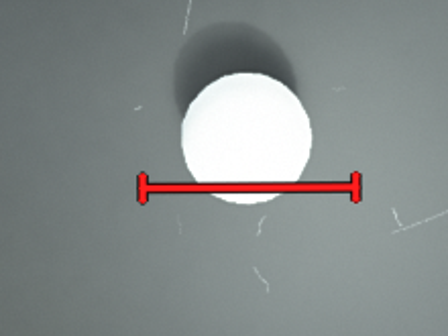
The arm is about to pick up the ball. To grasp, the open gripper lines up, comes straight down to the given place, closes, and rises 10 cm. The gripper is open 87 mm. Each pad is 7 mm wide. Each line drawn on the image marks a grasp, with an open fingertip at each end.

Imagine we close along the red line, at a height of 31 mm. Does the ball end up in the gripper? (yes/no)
no
